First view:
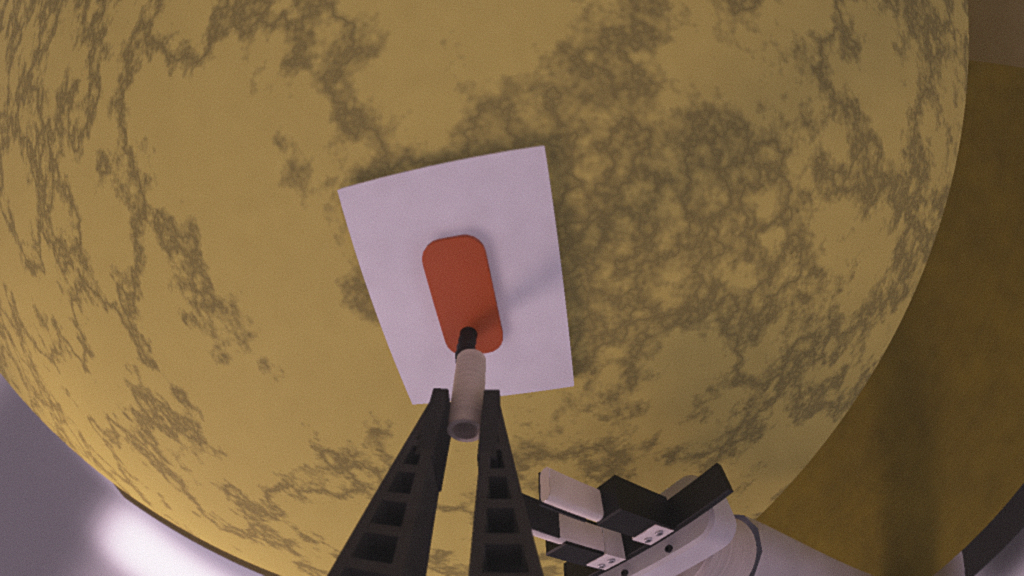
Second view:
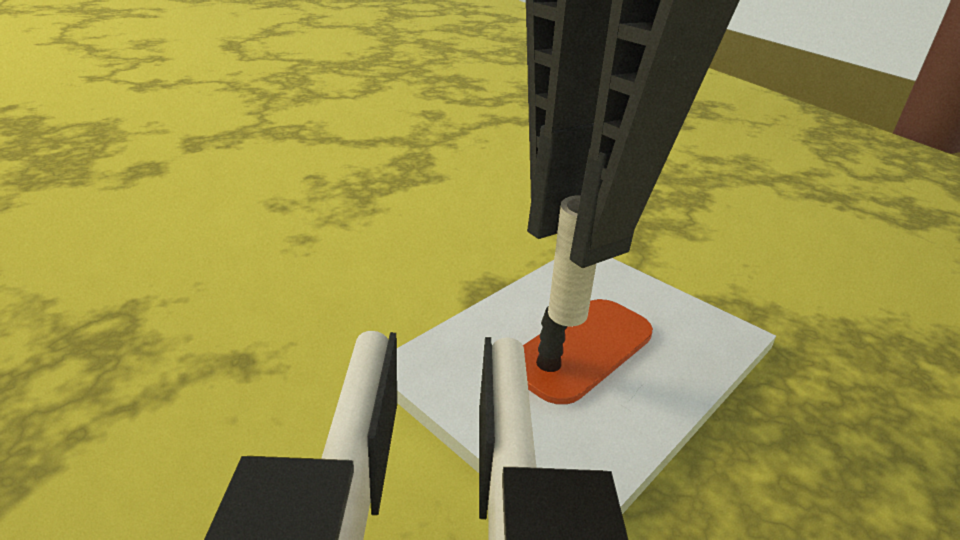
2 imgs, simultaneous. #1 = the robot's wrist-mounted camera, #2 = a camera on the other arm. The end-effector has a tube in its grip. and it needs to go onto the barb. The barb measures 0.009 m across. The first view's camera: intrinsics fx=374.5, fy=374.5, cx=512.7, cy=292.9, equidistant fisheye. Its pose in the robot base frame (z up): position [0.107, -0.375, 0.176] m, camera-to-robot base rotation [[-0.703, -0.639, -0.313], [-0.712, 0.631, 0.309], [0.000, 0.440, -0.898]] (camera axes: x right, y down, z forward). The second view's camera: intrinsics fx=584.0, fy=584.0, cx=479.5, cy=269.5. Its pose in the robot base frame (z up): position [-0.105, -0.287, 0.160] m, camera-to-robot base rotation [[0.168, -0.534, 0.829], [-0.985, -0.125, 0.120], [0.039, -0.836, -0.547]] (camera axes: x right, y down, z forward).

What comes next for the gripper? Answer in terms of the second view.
Tilt the tube's tail end 3° to the far side, pivoting on its leading end. Shift the tube 3.9 mm left and 1.3 mm to the far side. Then guide it straight on.
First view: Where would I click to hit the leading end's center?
(471, 360)
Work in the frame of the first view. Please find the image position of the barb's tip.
(463, 362)
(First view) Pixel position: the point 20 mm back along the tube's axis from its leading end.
(468, 391)
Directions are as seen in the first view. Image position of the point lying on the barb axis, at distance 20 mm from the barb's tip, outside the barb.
(457, 392)
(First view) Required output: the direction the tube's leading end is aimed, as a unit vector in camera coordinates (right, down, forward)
[-0.03, -0.48, 0.88]
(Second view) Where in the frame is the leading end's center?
(567, 313)
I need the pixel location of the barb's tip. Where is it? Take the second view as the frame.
(556, 310)
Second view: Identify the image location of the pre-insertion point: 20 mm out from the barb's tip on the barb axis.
(563, 259)
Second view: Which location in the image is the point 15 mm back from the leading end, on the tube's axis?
(573, 277)
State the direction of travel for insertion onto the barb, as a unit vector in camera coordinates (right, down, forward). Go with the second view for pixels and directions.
[-0.04, 0.84, 0.55]
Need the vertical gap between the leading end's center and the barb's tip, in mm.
0.5
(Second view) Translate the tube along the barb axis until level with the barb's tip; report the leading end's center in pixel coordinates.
(567, 315)
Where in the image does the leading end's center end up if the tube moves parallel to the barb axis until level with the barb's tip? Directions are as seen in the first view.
(471, 359)
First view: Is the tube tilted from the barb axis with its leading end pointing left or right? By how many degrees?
2° left
